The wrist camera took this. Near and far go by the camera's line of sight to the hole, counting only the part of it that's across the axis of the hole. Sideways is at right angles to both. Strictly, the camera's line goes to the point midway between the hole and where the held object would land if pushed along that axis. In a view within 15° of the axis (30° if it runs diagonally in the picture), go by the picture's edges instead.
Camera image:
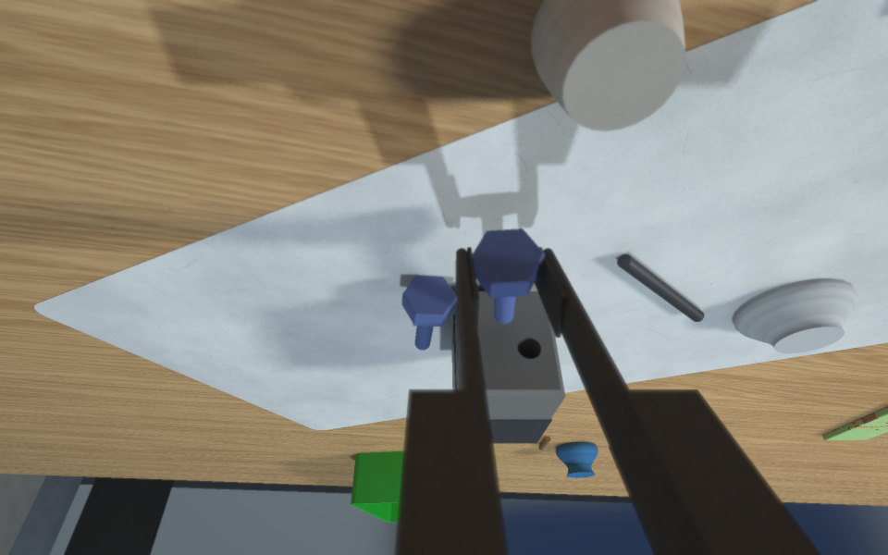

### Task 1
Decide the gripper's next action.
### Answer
Tilt the held peg's rear end 4° to the right and 8° further from the camera, pivoting on its tip. Move the held peg 13 mm to the right and 7 mm nearer to the camera. Then guide it straight in.
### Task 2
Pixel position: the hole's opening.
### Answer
(529, 348)
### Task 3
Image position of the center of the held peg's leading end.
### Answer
(503, 314)
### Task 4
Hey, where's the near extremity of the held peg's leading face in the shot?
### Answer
(500, 323)
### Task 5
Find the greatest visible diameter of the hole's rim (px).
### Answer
25
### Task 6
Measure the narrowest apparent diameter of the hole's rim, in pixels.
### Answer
21
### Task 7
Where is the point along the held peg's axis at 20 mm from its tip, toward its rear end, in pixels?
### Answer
(505, 290)
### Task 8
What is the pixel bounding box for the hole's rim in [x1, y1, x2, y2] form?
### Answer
[517, 337, 541, 358]
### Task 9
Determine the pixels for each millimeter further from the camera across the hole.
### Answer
2.3
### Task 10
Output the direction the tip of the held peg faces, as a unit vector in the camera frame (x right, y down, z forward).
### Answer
[0.10, 0.49, 0.87]
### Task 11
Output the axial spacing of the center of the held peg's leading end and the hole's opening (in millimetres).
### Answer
7
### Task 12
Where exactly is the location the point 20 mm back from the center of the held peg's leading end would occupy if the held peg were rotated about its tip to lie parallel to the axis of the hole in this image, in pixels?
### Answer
(510, 285)
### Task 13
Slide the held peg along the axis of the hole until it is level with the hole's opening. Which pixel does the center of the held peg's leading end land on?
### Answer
(501, 323)
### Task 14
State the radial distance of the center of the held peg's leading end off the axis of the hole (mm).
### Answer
15
